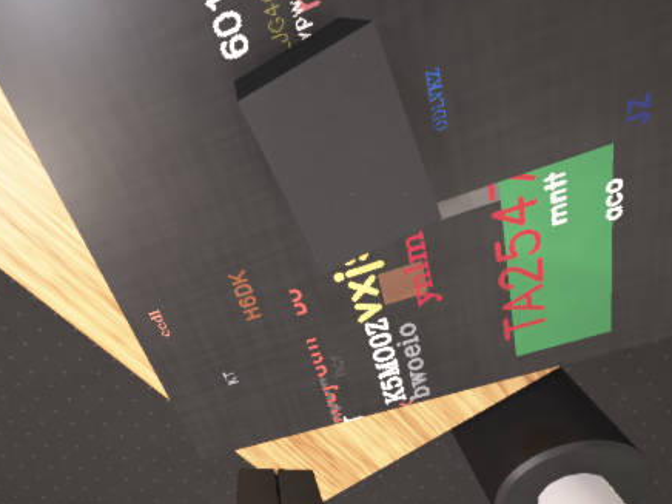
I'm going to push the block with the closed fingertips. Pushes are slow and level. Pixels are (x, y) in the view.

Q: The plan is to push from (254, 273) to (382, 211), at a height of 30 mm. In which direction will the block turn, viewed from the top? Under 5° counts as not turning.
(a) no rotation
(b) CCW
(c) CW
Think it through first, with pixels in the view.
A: In the view, it goes mostly right.
The center of mass is at (331, 145).
The push's line passes below the center of mass.
Pushing right, below the center of mass, turns it counterclockwise.
Answer: b
